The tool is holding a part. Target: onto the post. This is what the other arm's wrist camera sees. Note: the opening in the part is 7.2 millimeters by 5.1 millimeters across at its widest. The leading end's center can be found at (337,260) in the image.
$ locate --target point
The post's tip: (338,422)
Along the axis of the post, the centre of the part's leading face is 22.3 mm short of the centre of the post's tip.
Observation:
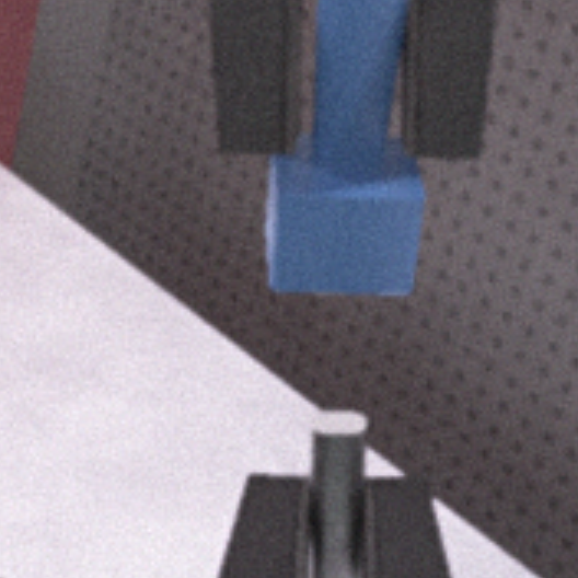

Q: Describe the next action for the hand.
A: Swing the part's rear end 4 degrees left and 6 degrees farther from the camera, pivoting on its leading end. Roll it 5 degrees clockwise, as seen from its rear end. Shift the part 1.6 mm farther from the camera. Then slide it straight on.
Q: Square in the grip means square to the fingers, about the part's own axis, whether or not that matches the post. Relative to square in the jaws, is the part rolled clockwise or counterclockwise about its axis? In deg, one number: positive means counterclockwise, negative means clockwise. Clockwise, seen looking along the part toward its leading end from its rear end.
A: 5
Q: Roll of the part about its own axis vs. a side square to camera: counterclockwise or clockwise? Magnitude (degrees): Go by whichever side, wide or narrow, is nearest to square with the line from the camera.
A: counterclockwise, 7 degrees
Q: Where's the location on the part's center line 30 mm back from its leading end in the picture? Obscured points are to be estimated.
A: (362,8)
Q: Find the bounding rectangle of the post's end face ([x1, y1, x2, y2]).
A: [310, 411, 366, 434]
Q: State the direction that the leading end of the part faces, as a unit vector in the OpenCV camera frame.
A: [-0.08, 0.85, 0.53]
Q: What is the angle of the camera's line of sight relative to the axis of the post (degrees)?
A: 56 degrees
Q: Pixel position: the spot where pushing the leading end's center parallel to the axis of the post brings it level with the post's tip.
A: (334,430)
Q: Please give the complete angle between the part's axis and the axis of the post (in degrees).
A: 7 degrees
